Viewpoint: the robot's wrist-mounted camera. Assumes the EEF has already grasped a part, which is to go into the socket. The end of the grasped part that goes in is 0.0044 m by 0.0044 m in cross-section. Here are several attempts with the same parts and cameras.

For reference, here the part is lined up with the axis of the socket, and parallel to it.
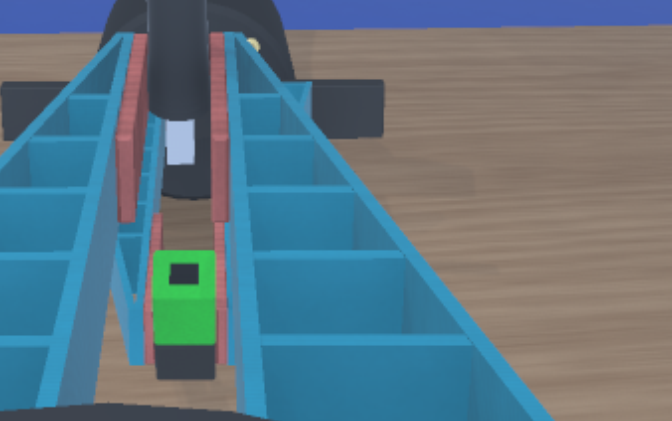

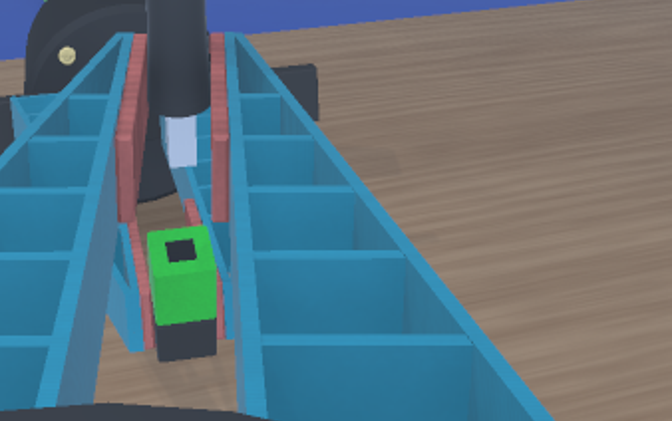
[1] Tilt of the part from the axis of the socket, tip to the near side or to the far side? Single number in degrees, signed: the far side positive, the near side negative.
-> -4

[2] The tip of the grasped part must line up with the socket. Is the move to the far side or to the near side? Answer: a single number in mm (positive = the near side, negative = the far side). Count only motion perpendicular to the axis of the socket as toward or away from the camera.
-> -5.6

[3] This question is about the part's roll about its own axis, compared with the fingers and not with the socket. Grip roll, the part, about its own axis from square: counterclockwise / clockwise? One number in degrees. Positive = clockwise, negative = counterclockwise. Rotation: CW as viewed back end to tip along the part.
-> -8

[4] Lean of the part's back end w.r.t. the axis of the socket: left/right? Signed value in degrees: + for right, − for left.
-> 0

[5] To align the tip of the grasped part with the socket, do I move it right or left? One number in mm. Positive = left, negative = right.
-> 0.6

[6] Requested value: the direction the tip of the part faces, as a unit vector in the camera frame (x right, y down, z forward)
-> [0.03, 0.87, 0.49]

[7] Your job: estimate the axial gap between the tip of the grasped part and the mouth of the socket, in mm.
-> 26.6

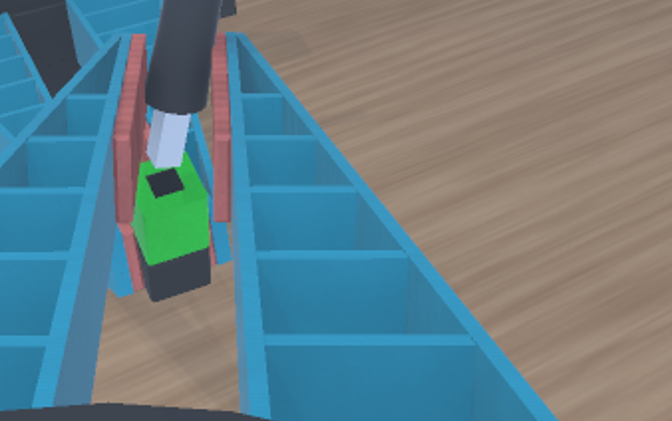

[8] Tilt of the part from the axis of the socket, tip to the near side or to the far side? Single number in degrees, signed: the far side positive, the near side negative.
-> -14

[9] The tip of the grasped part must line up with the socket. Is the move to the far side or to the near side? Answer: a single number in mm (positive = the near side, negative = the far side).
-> 0.0

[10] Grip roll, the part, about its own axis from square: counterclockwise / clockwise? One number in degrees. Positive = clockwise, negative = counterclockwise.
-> -22

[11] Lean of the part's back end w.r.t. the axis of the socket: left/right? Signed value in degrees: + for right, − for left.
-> 13

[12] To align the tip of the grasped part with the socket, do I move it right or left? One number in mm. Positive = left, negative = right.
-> 0.0

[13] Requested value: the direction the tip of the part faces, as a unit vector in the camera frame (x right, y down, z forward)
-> [-0.17, 0.90, 0.41]

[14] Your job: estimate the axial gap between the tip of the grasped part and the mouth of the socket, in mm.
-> 5.4

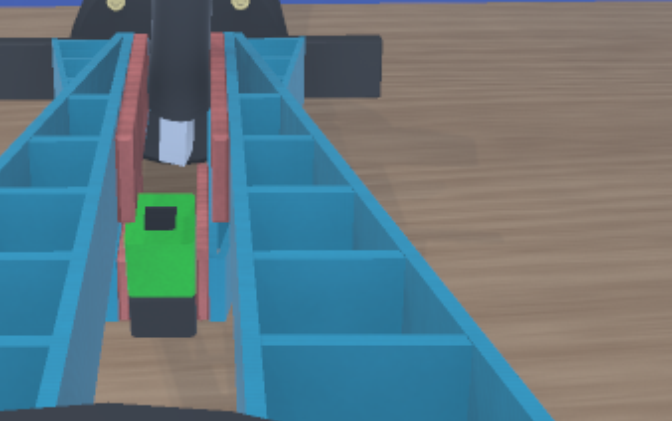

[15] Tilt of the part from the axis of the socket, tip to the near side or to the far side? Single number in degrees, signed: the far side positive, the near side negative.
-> 0

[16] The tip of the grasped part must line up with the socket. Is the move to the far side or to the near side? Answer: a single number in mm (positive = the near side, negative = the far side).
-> 6.6

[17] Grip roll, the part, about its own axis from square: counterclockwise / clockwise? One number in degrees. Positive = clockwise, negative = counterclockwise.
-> 17

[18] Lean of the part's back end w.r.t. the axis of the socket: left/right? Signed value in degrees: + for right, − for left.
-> 3

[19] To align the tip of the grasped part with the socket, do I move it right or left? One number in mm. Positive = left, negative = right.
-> 2.9

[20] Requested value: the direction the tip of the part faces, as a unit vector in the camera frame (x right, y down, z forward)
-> [-0.04, 0.82, 0.57]

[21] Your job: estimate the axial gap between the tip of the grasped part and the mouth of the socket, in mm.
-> 7.5

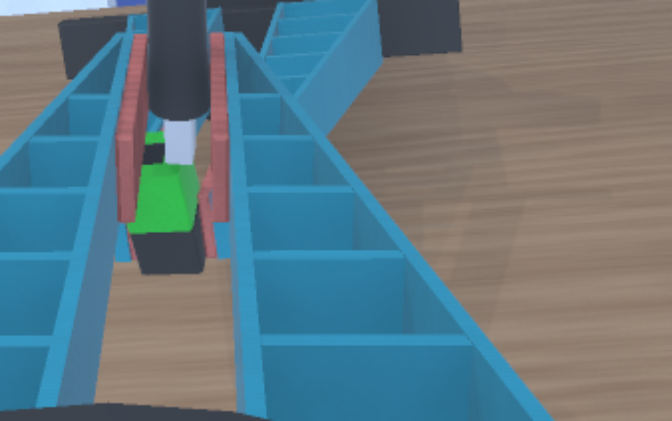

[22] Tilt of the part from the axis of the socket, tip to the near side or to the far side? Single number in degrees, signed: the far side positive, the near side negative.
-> 4

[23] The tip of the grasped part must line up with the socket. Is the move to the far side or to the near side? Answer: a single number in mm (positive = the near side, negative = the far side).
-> -3.1

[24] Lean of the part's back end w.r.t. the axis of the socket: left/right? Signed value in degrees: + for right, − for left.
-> 9

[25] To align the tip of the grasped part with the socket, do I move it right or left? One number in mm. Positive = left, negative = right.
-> 4.8

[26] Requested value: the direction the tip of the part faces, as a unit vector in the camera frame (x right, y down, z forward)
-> [0.01, 0.82, 0.57]

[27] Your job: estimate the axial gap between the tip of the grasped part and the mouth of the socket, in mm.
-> 0.5

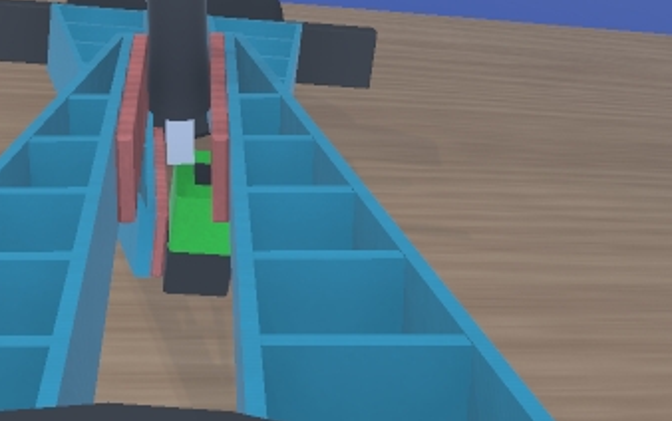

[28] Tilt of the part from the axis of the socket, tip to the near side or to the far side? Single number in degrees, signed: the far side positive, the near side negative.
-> 1

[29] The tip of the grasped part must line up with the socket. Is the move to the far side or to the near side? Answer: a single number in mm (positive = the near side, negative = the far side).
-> 1.6

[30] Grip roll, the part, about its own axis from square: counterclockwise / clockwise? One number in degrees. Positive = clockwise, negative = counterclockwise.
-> -1

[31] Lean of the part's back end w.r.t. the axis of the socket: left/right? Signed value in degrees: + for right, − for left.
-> -7

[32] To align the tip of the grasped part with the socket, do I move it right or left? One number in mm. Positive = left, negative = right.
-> -5.2

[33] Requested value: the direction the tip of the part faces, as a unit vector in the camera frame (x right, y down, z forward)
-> [0.01, 0.82, 0.57]

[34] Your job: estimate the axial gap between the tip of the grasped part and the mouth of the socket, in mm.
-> 1.7
